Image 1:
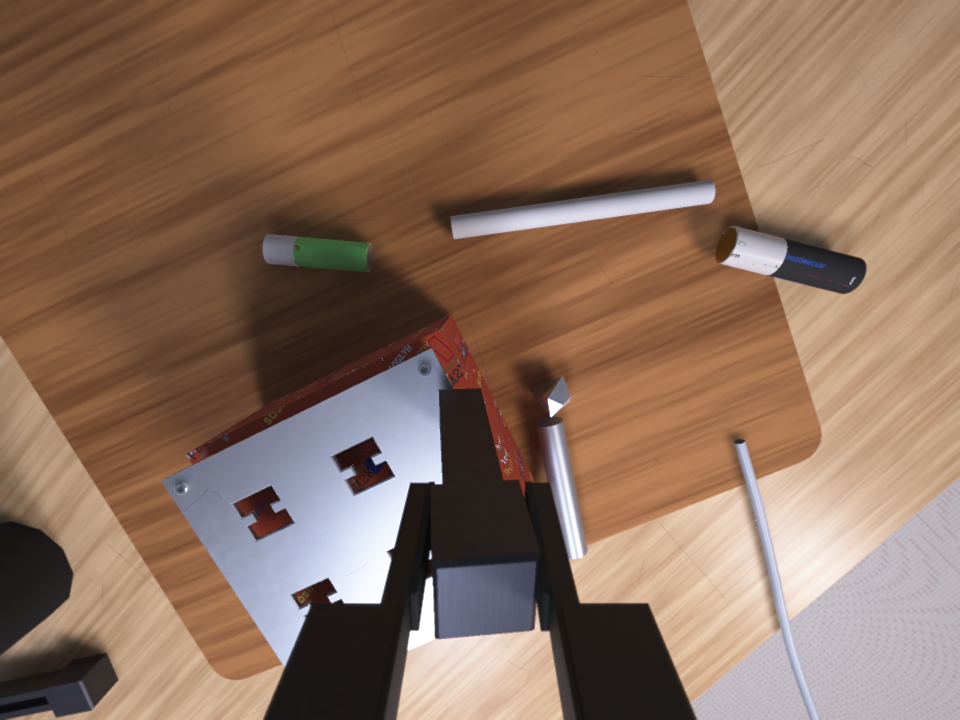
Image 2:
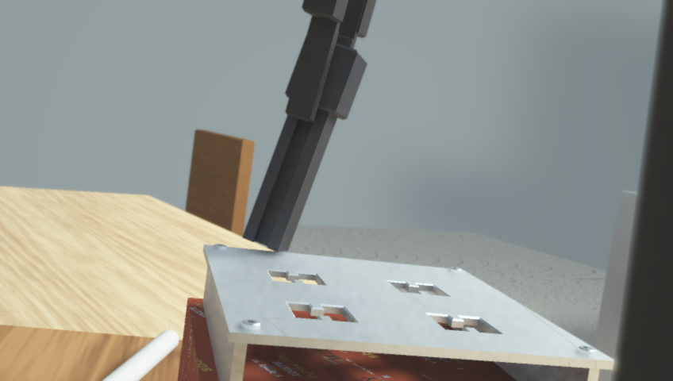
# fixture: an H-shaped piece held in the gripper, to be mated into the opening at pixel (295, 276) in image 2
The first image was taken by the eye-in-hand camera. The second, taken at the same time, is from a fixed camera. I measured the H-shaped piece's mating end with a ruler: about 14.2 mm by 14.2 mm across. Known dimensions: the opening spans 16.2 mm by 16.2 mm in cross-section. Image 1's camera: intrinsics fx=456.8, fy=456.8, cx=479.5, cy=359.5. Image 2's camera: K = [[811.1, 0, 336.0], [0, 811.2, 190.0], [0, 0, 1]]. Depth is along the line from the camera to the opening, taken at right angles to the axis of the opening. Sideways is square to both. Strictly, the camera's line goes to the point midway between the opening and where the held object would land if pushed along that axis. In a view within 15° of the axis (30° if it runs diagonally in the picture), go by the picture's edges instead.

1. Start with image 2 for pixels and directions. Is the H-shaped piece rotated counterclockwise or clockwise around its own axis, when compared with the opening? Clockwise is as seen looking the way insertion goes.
Clockwise
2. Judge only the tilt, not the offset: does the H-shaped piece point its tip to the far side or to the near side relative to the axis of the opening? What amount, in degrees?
3° to the near side
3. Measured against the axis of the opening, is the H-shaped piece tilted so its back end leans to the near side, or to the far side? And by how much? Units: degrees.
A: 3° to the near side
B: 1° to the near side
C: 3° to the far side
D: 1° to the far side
C
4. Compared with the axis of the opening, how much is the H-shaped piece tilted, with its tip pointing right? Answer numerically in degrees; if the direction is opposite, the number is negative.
-13
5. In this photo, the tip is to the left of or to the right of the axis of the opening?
Left
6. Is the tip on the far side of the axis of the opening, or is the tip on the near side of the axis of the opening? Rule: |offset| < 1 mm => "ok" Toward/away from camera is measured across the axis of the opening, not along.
Far side
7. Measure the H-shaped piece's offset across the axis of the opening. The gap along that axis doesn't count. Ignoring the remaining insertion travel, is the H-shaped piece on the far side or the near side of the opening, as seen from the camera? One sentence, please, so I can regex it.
It is on the far side.
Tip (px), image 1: x=460, y=407
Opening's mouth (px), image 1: x=362, y=466
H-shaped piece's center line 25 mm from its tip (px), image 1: x=465, y=448
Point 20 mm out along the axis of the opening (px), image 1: x=346, y=492
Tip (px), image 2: x=265, y=244
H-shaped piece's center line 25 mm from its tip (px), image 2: x=289, y=180
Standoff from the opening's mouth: 2.3 mm
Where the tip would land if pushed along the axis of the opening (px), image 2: x=264, y=250
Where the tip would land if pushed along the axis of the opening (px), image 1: x=460, y=405
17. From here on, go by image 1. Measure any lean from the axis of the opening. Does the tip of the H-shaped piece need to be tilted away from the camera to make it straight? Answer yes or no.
yes
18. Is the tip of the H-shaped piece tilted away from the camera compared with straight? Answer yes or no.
no
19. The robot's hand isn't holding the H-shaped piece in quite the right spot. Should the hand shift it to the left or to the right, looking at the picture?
It should shift it to the left.
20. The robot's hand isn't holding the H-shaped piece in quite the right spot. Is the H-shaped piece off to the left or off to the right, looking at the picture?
It's off to the right.
